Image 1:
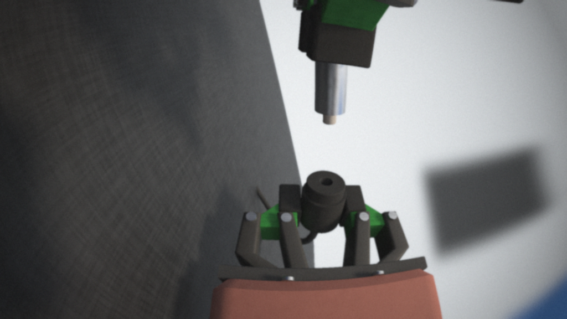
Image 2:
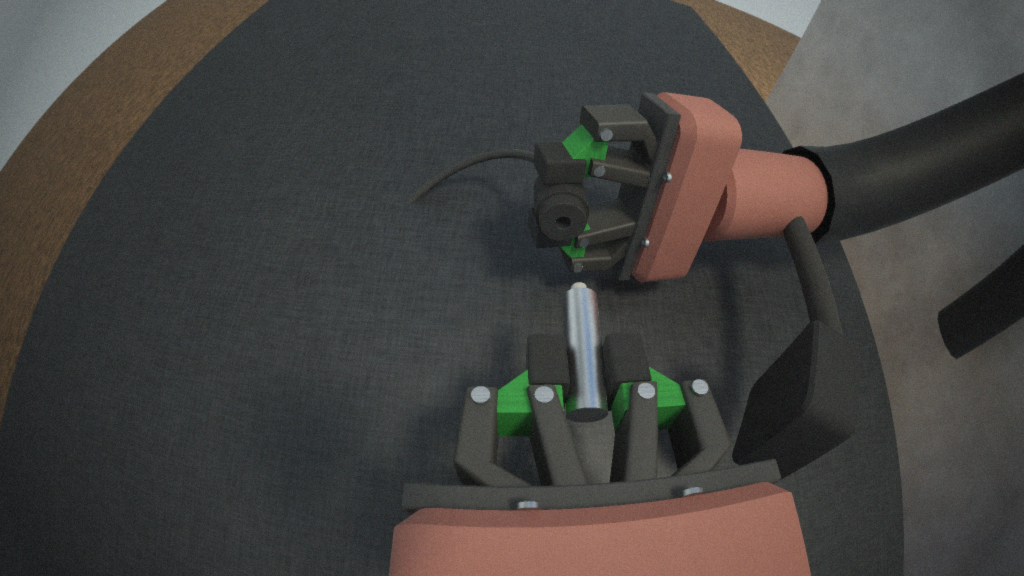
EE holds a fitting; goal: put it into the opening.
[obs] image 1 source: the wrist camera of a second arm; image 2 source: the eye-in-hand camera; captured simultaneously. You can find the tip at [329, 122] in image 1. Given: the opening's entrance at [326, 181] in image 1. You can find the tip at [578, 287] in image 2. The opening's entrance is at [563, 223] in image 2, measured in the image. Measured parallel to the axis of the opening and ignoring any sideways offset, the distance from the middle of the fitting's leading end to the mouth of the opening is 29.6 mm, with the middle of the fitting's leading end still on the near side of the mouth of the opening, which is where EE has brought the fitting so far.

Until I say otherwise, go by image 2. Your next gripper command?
Swing the fitting's back end 2° right and 3° to the near side, pivoting on its tip. Shift the fitting 2.3 mm left and 3.9 mm to the near side. Then push it straight in.
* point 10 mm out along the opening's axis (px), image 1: [329, 162]
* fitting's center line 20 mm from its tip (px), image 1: [331, 67]
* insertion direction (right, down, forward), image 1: [-0.03, 0.84, 0.54]
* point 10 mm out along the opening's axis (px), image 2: [565, 240]
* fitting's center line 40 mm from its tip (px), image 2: [586, 402]
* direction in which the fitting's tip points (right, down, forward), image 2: [0.04, -0.77, 0.64]
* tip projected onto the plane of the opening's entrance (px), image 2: [570, 230]
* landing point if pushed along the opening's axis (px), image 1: [320, 186]
